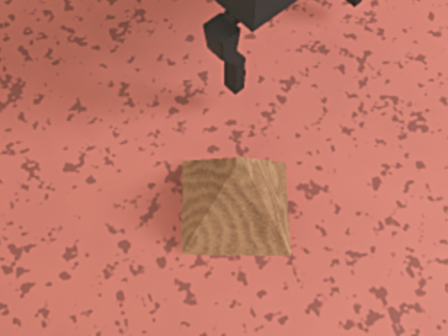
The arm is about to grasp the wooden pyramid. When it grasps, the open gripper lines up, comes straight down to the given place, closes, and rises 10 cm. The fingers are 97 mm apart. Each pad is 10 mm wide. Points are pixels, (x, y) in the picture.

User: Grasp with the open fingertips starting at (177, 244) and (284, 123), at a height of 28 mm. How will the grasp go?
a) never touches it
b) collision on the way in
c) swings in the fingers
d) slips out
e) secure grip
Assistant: d
